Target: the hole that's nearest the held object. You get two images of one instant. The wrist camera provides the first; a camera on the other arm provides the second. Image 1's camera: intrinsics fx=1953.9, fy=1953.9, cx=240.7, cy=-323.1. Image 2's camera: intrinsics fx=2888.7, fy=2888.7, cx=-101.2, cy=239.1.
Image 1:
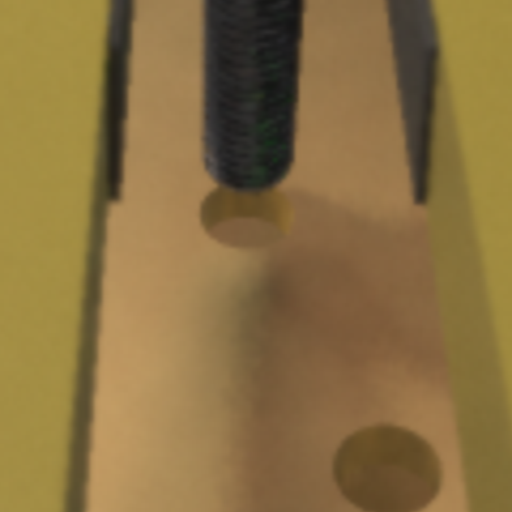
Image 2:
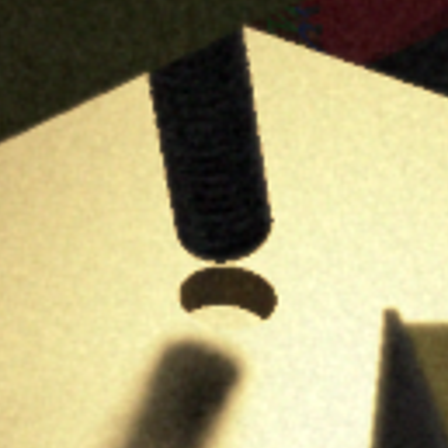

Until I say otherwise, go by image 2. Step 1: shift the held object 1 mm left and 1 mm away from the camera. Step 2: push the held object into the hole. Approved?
No. That move goes the wrong way. Tilt the held object's upper end 10° right and 10° away from the camera, pivoting on its lower end. Move the held object 1 mm right and 1 mm away from the camera. Then guide it straight in.

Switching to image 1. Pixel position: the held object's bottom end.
(248, 156)

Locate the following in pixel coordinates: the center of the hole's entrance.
(246, 214)

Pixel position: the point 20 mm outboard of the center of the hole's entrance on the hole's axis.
(252, 33)

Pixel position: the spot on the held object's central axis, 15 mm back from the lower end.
(251, 48)

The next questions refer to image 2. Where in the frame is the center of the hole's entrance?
(227, 297)

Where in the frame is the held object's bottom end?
(224, 229)

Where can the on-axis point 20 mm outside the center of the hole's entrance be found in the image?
(246, 102)

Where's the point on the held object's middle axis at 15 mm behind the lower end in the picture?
(203, 99)

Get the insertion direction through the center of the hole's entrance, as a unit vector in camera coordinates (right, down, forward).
[0.00, 0.77, 0.64]

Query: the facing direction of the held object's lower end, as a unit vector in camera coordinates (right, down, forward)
[0.19, 0.66, 0.72]

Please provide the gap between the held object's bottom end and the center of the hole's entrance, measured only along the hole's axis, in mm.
8 mm

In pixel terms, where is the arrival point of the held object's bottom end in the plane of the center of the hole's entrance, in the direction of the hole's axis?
(217, 301)

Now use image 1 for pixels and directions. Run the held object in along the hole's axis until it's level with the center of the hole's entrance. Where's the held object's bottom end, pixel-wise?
(246, 222)
